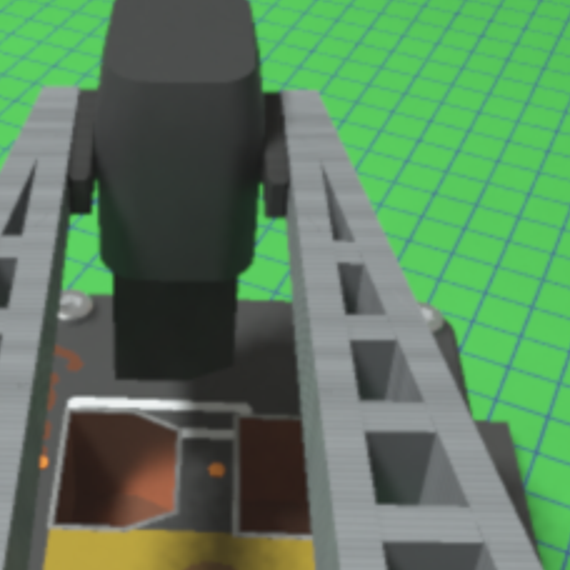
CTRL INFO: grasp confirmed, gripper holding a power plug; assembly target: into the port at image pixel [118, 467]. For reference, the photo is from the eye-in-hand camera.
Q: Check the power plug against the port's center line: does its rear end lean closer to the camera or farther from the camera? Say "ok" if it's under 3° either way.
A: ok
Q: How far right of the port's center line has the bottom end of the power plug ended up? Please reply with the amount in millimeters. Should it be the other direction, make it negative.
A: 7
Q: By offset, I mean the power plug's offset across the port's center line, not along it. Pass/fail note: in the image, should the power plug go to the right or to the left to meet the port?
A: To the left
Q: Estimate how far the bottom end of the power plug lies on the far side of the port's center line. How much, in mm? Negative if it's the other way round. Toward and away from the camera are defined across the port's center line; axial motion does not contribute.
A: 7
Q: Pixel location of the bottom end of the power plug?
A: (175, 329)
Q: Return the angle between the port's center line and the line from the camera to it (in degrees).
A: 40°
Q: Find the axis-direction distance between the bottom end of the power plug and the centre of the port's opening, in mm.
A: 18 mm
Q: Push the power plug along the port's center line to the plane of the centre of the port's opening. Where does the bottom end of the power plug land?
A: (173, 424)
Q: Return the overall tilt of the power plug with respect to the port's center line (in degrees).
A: 0°
